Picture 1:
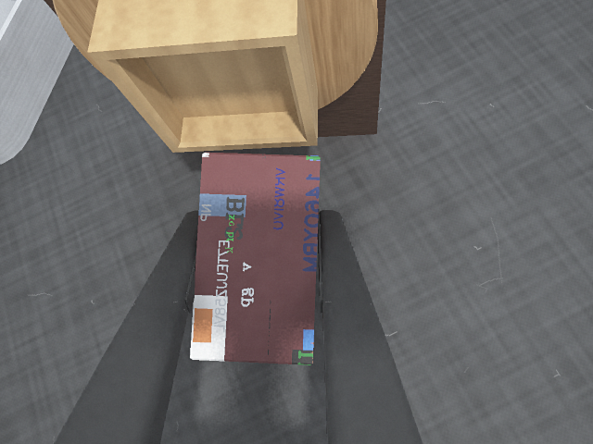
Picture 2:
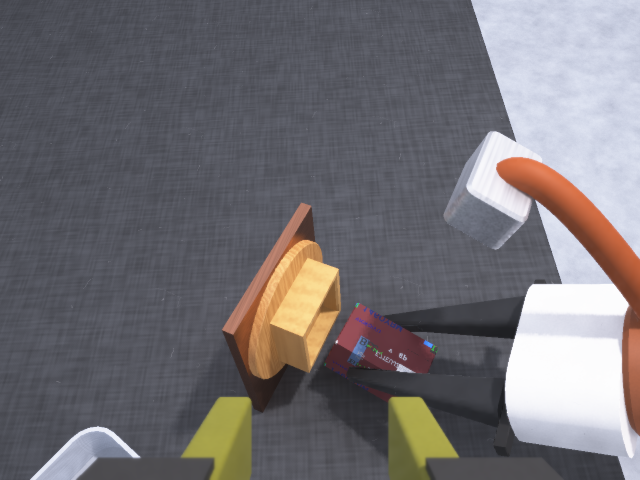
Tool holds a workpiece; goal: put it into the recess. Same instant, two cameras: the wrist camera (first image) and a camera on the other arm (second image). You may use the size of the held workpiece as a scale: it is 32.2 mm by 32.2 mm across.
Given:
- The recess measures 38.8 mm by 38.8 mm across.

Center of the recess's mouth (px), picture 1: (221,106)
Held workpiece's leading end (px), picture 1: (266,166)
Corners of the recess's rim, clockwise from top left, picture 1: (114,63), (280,50), (302,139), (179,145)
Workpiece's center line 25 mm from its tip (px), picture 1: (263,247)
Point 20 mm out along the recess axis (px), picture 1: (215,175)
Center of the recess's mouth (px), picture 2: (323,322)
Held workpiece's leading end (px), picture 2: (340,333)
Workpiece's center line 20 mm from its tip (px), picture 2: (368,350)
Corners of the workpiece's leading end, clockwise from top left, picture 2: (356,303), (344,326), (323,363), (335,341)
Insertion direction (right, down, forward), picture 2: [-0.90, -0.31, 0.30]
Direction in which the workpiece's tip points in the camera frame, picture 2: [-0.87, -0.48, 0.13]
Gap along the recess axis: 6.3 mm
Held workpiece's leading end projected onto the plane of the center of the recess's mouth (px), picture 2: (331,330)
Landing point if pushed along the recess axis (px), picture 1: (267,148)
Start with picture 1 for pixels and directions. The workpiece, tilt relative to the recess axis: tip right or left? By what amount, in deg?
1 degree left
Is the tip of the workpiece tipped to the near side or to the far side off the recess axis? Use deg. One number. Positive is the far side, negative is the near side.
-14
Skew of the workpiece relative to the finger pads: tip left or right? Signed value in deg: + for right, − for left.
2
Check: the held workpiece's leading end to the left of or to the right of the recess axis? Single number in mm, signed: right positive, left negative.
14.0
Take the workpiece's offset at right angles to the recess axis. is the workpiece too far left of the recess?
no
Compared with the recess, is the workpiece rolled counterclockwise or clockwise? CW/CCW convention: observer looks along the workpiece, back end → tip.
Clockwise
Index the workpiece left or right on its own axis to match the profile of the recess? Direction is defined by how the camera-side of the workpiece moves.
Left
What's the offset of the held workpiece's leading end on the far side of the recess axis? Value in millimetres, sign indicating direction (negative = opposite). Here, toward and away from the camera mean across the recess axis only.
20.6
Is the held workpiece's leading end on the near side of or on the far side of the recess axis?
Far side
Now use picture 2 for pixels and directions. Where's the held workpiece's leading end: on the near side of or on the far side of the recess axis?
Far side
